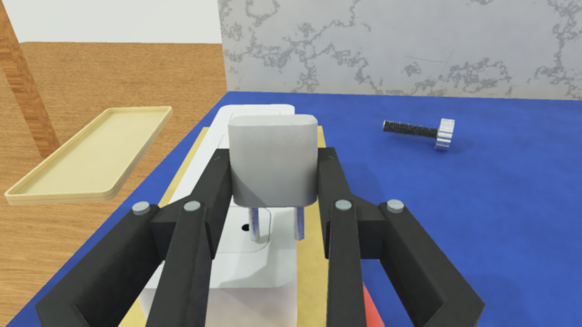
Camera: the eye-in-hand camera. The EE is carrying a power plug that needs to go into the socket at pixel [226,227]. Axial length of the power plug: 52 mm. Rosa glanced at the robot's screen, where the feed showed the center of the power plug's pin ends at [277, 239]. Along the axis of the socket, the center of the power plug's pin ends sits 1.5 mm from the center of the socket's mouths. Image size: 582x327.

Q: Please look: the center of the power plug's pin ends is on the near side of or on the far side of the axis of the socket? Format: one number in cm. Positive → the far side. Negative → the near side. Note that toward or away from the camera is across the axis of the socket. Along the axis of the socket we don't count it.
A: -1.33

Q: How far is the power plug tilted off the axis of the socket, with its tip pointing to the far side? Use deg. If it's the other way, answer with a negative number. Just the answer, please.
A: -14

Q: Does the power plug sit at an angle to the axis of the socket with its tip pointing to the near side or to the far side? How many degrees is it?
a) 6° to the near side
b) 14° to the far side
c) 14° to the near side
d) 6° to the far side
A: c

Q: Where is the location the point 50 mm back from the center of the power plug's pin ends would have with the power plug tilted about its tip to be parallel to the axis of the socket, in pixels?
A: [272, 132]

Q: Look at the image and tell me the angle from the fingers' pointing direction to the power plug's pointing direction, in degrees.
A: 104°

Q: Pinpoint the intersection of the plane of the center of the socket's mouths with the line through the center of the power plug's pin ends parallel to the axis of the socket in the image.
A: [277, 241]

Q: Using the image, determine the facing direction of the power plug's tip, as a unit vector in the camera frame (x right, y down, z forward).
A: [0.02, 0.96, 0.28]

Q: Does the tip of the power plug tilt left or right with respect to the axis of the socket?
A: left

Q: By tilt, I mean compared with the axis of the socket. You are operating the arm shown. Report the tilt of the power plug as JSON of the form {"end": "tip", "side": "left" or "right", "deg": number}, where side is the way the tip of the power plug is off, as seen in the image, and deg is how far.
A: {"end": "tip", "side": "left", "deg": 2}
